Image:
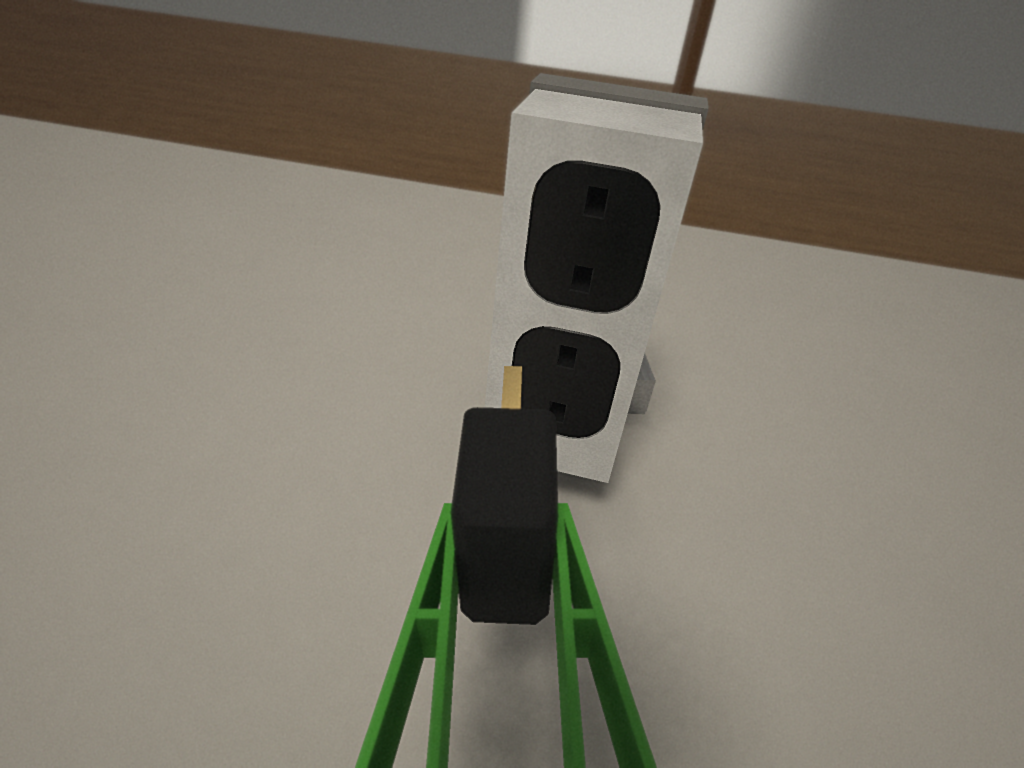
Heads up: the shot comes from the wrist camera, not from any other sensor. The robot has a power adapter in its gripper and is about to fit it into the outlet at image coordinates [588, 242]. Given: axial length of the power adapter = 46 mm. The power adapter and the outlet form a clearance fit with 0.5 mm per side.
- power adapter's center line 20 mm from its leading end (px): [509, 473]

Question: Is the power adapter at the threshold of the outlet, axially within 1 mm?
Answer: no

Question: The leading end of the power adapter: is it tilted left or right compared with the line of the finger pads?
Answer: right
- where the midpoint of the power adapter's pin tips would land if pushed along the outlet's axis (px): [544, 324]

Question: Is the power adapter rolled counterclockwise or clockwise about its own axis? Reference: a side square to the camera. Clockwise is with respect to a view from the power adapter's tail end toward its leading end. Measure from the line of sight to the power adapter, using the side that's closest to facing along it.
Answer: counterclockwise

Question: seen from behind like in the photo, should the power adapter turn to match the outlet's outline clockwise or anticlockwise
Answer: clockwise

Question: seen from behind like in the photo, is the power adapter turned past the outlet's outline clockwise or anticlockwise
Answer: anticlockwise

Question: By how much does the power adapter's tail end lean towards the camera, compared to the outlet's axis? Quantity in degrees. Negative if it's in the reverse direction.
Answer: -3

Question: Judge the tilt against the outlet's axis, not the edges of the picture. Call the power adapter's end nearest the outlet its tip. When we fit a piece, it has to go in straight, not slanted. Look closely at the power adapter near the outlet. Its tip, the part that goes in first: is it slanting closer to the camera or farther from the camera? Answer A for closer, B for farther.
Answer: A

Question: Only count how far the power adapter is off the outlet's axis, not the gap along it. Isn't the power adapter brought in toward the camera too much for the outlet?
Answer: No

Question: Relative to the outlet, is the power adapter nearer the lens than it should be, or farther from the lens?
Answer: Farther
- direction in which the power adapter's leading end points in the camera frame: [0.04, -0.67, 0.74]
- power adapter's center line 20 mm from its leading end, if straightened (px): [491, 465]
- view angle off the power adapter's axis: 44°

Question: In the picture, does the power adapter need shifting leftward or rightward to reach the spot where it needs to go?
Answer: It needs shifting rightward.

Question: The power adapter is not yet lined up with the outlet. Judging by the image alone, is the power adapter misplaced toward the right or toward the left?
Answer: Toward the left
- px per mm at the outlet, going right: 3.8

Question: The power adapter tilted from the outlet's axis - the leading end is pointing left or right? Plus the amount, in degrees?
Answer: 12° left

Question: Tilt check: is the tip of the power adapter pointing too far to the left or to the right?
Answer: left
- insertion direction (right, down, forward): [0.23, -0.58, 0.78]
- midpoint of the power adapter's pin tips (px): [512, 409]
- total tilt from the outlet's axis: 12°
